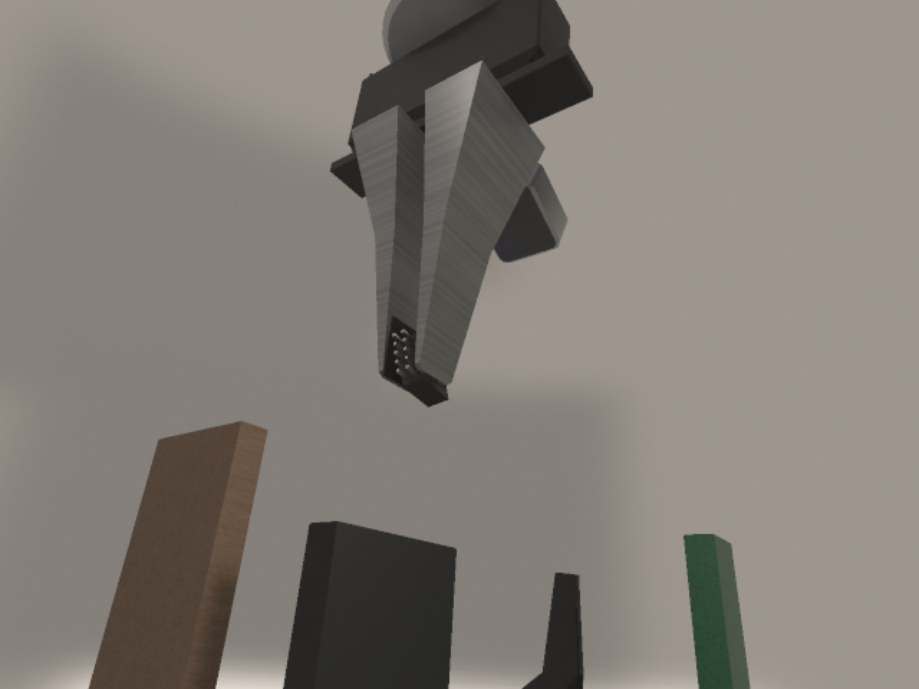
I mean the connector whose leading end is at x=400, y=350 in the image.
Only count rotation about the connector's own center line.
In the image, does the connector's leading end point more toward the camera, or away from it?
Toward

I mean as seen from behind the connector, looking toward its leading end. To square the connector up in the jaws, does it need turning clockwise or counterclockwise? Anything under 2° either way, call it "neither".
Counterclockwise

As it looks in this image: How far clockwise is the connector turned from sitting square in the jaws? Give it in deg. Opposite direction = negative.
-16.4

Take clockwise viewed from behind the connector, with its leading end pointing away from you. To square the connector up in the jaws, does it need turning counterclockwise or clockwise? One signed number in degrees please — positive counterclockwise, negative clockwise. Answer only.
16.4
